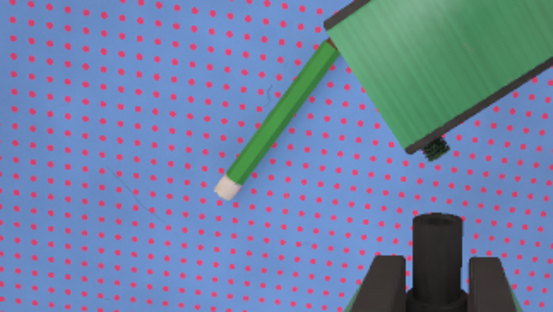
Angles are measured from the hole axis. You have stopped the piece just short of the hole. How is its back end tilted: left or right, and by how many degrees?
Left, 32°
